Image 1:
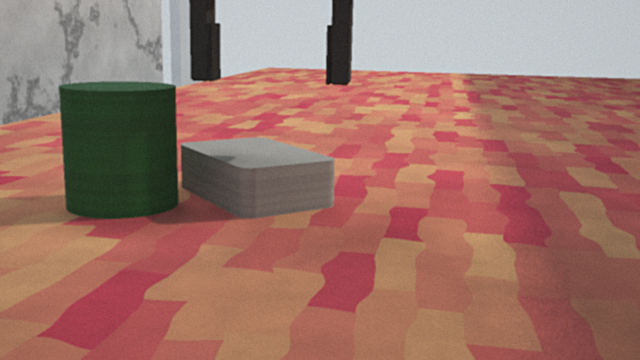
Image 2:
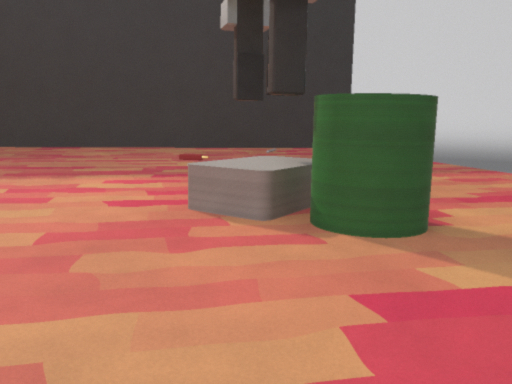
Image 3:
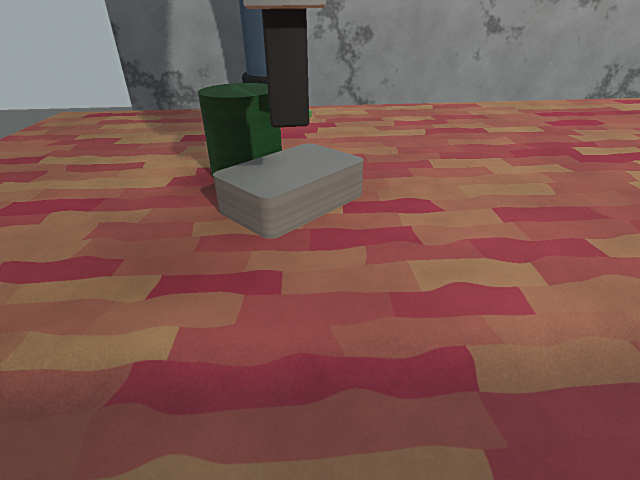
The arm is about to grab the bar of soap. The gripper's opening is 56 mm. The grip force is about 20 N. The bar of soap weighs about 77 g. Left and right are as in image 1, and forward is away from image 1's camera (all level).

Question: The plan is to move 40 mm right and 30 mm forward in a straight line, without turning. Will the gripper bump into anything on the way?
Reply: No.
